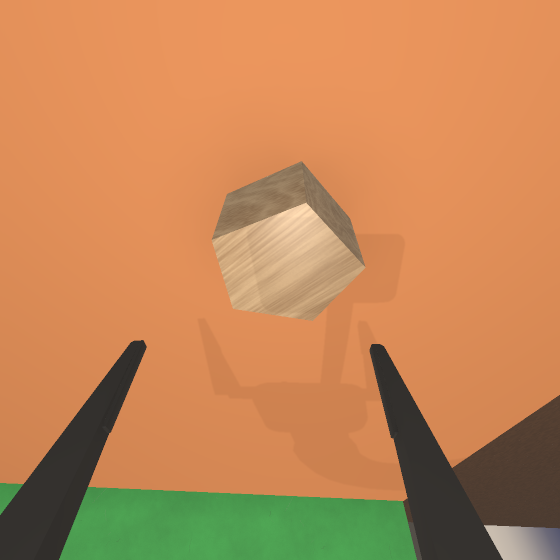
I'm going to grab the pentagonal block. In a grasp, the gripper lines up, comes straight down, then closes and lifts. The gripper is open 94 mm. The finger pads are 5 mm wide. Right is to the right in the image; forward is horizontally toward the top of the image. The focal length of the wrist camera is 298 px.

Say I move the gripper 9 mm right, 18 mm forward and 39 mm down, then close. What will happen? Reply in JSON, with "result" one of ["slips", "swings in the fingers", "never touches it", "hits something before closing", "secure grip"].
{"result": "secure grip"}

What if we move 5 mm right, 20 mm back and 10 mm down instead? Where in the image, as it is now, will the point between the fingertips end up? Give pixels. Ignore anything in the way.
(270, 353)

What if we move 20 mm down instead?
(260, 309)

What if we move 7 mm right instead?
(273, 345)

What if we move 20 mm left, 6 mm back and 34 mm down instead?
(224, 296)
